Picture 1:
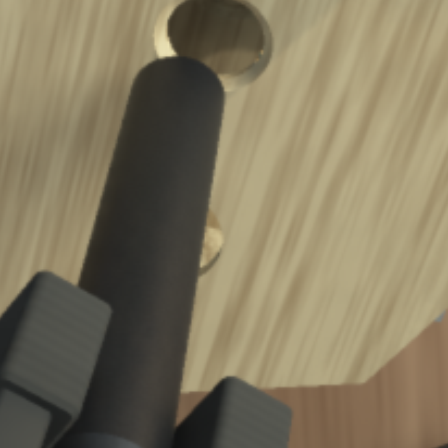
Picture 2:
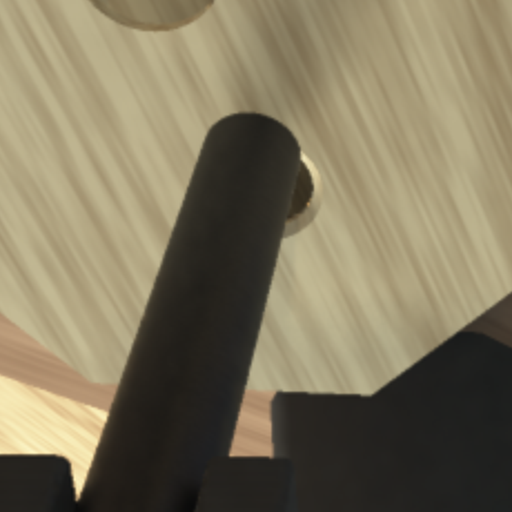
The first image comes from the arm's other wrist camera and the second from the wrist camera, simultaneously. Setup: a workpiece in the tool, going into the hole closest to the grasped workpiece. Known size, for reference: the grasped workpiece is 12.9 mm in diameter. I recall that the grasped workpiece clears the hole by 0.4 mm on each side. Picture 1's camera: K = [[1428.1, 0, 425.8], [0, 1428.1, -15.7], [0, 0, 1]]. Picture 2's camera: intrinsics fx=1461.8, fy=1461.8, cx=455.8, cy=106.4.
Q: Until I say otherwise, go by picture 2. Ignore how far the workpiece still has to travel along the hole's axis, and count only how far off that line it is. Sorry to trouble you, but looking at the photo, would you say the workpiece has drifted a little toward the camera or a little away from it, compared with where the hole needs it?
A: toward

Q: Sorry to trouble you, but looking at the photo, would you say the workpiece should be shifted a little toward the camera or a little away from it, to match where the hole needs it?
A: away

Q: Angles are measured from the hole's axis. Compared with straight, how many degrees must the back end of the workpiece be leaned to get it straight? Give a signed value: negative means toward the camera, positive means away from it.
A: -5°

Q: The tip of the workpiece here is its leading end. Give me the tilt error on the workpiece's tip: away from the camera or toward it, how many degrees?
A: Toward the camera, 5°

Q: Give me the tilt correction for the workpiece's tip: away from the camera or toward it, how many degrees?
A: Away from the camera, 5°

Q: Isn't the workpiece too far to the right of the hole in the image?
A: No
